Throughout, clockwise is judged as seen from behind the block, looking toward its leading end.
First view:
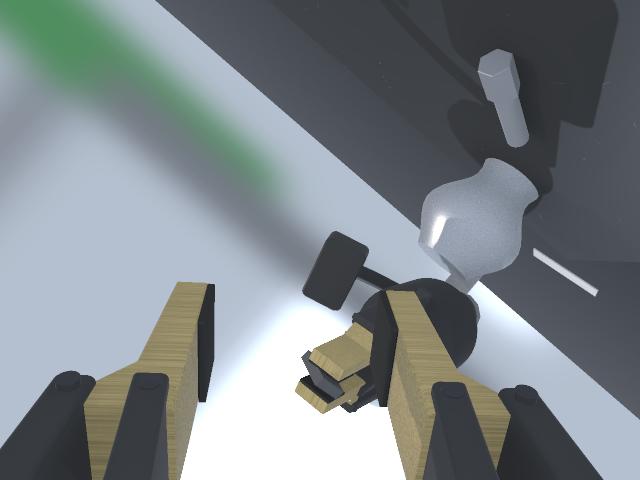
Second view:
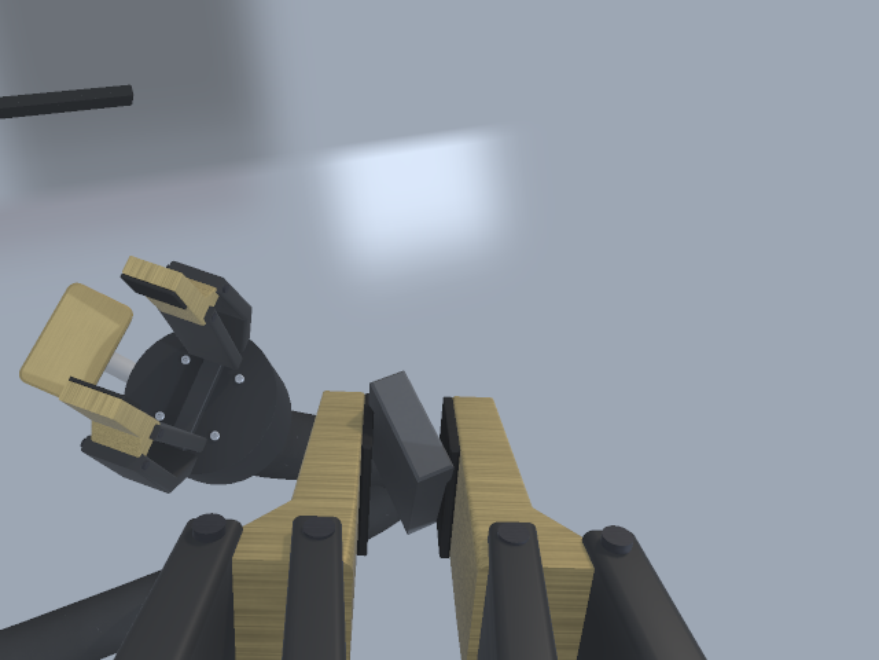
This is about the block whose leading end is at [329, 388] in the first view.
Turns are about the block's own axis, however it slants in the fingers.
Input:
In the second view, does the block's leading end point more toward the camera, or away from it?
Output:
away
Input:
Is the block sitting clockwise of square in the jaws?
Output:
no
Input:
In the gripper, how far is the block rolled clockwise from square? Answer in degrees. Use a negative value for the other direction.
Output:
-25
